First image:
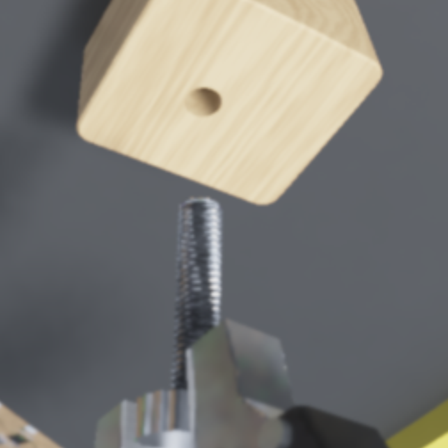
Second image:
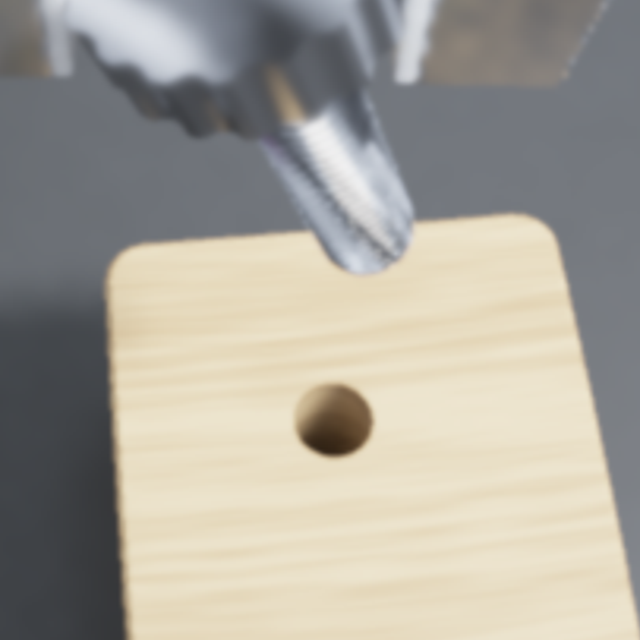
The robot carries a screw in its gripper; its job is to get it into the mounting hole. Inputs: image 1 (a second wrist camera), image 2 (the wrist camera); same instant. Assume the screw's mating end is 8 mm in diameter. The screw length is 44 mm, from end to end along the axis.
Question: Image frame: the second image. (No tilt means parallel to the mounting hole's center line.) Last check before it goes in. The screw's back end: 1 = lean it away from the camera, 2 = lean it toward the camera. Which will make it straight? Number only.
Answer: 1
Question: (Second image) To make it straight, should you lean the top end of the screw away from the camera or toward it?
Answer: away
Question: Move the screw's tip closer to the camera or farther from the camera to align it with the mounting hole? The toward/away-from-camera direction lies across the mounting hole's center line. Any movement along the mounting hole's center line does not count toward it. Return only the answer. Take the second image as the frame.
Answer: Closer
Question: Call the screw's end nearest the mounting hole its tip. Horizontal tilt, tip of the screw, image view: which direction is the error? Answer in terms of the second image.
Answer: Right
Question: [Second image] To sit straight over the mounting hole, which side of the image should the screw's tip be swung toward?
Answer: Left
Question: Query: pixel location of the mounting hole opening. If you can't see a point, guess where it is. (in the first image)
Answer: [203, 102]
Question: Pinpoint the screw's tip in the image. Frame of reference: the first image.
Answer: [200, 207]
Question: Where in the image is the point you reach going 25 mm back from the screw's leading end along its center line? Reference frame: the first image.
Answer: [196, 335]
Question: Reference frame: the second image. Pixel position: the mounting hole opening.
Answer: [333, 420]
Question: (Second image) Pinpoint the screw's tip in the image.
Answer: [367, 232]
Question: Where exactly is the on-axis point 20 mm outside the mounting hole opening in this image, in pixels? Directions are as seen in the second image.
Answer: [350, 338]
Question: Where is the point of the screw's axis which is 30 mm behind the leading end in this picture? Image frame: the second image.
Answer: [280, 49]
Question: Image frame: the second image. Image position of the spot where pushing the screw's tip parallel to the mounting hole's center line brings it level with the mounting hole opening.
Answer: [336, 391]
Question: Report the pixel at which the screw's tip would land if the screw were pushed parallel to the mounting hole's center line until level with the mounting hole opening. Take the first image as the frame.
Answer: [192, 95]
